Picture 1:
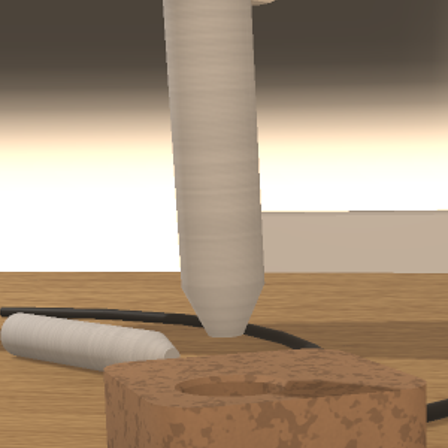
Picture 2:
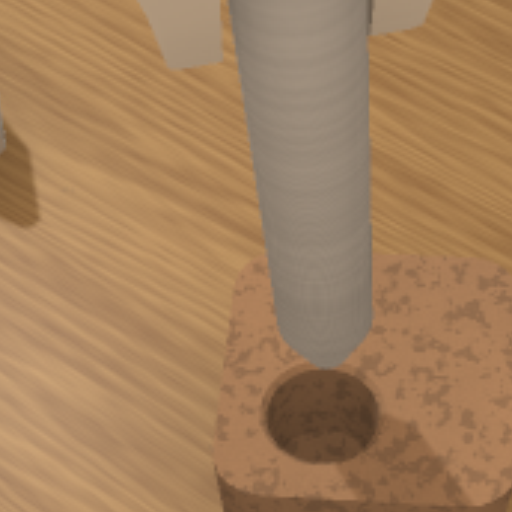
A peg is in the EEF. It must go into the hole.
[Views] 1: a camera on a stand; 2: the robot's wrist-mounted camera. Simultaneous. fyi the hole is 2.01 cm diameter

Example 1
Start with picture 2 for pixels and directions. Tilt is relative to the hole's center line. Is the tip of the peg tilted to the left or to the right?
The tip is tilted to the right.
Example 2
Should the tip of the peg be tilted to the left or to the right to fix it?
The tip should be tilted to the left.
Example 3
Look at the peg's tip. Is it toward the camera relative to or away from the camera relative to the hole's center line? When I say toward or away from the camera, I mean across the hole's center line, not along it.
away
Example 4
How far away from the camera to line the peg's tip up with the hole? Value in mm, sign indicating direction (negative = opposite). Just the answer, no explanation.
-5.8
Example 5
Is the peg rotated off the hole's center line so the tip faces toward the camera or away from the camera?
away
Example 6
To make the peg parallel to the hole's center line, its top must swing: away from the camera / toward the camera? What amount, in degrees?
away, 2 degrees
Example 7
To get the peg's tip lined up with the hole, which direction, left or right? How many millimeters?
left, 1.0 mm
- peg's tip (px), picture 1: [225, 334]
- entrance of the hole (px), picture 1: [234, 385]
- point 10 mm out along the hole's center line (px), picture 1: [232, 332]
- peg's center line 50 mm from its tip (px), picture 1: [210, 60]
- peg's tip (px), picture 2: [327, 352]
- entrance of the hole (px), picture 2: [322, 411]
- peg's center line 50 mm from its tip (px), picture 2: [307, 111]
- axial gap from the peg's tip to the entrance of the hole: 8.8 mm
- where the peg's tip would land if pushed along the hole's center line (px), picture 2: [328, 384]
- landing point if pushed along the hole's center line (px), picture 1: [227, 380]
